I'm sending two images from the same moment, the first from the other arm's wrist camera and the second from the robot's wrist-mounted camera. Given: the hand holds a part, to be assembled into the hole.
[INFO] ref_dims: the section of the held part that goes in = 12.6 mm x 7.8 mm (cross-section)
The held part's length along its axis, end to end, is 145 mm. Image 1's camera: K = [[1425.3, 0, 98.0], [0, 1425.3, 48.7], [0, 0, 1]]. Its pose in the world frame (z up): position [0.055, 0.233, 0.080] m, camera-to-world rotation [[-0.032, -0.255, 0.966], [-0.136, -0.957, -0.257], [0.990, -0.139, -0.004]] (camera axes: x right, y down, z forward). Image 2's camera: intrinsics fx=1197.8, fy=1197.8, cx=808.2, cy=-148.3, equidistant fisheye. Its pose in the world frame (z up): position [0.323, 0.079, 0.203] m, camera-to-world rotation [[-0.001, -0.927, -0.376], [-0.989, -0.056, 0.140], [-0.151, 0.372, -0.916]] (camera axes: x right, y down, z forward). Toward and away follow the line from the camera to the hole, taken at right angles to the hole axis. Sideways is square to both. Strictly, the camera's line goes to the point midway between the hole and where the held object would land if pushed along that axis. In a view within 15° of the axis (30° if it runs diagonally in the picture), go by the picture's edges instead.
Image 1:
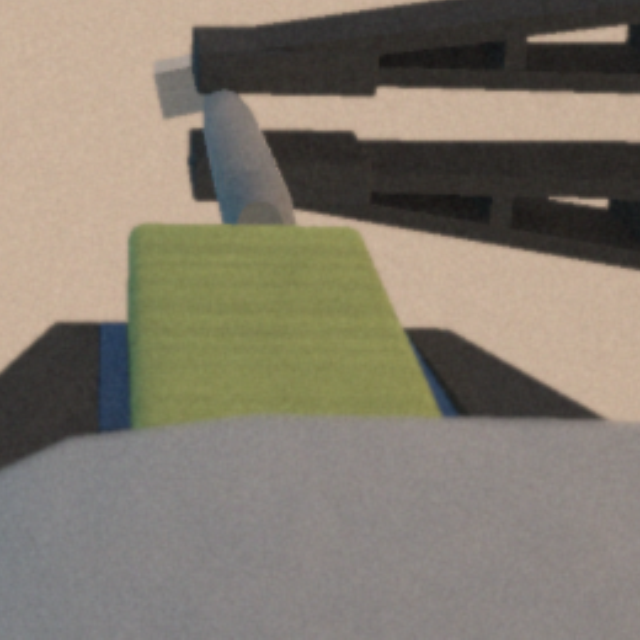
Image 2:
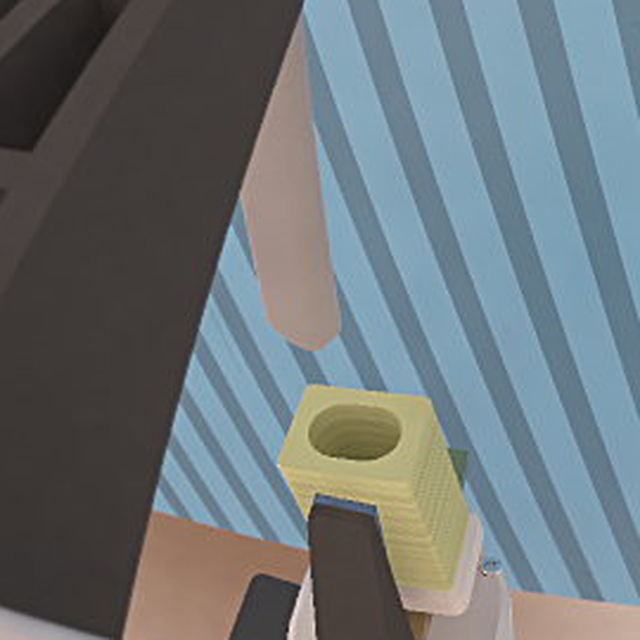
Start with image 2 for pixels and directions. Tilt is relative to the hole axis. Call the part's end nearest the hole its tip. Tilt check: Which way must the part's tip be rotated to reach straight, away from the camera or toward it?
The tip must be rotated 6.3° toward the camera.
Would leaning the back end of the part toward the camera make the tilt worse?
Yes
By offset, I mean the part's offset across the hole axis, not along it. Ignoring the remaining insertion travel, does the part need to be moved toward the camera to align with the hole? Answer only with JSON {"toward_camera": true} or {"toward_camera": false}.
{"toward_camera": false}
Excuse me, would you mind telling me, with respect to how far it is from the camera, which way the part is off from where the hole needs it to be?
Too near the camera
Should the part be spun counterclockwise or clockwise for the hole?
Counterclockwise
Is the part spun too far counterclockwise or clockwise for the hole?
Clockwise
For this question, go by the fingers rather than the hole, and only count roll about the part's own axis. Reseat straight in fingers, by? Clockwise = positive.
-13.7°
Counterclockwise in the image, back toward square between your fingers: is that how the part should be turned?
Yes
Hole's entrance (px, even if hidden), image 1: (240, 358)
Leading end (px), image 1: (262, 236)
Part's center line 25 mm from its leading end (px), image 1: (247, 188)
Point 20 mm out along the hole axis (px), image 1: (222, 264)
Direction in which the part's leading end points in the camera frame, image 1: [-0.04, 0.11, -0.99]
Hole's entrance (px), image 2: (354, 431)
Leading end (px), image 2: (306, 336)
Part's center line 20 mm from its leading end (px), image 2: (289, 247)
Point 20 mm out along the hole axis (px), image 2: (325, 356)
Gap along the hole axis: 30.3 mm
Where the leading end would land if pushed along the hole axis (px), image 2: (353, 454)
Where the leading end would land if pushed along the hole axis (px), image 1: (299, 372)
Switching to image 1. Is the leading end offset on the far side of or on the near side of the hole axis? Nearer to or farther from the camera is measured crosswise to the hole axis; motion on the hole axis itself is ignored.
Far side
